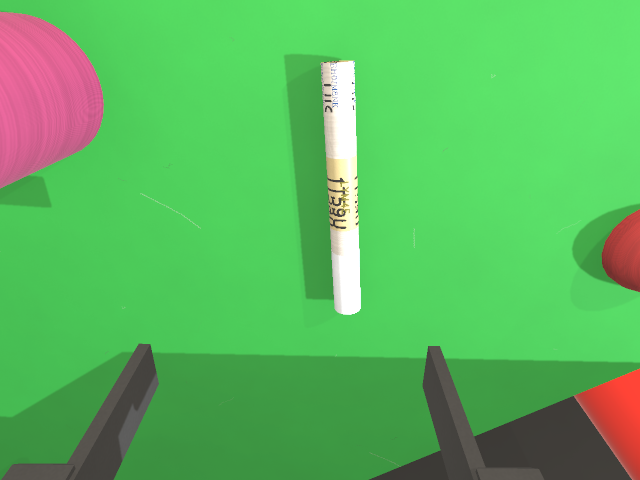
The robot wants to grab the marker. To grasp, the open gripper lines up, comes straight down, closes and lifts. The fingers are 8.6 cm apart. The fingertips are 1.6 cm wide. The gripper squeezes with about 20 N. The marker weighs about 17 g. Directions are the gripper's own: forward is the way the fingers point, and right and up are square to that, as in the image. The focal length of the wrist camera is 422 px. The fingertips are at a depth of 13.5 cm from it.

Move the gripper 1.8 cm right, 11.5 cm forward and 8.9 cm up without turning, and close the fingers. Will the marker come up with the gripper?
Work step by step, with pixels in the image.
Open fingertips: (248, 48) and (430, 48)
Their height above the table: 0.6 cm
Way in: clear.
The fingers overlap it by 1.0 cm from their tips.
Width at the pads: 1.5 cm
Once gripped, the pads press on it head-on.
Weight: about 17 g
Center of mass: (343, 201), 7.0 cm horizontally from the middle of where it's gripped
The pads can hold that.
Answer: Yes.

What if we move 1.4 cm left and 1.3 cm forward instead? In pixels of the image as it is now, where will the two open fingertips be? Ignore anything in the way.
(129, 336) and (376, 337)

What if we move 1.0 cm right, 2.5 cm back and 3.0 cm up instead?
(141, 337) and (505, 340)
